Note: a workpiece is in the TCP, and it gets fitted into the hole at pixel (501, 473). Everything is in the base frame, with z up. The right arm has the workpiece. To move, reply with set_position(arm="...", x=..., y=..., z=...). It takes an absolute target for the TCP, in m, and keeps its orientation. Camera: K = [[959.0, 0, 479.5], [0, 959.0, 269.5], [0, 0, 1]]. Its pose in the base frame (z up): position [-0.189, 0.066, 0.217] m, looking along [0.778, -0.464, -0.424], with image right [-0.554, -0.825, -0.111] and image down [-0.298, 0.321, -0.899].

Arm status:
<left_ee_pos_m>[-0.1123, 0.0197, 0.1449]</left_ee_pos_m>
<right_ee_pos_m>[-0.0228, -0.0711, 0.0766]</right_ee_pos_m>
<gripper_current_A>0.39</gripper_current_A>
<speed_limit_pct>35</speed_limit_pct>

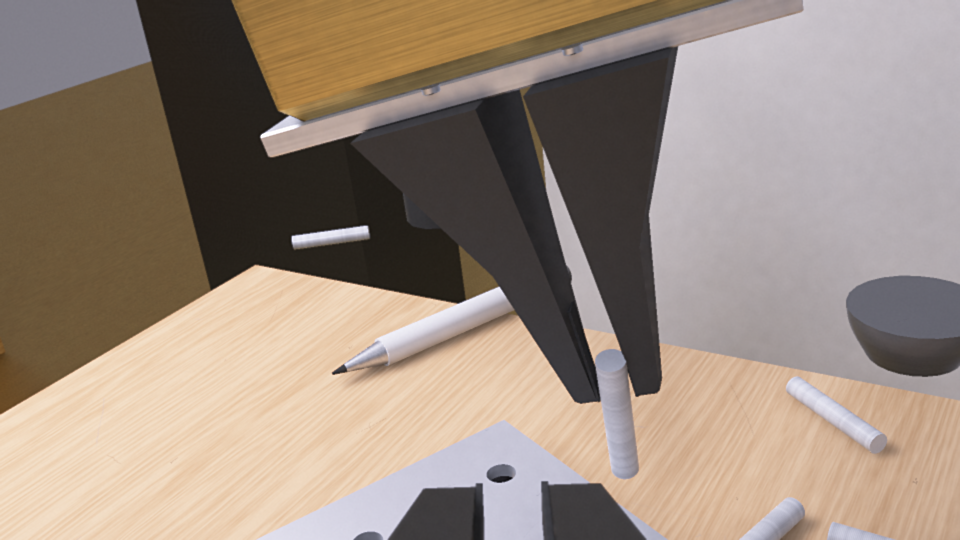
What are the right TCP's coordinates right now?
[-0.0228, -0.0711, 0.0766]
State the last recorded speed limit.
35%
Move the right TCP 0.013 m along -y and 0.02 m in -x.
set_position(arm="right", x=-0.0428, y=-0.0841, z=0.0766)
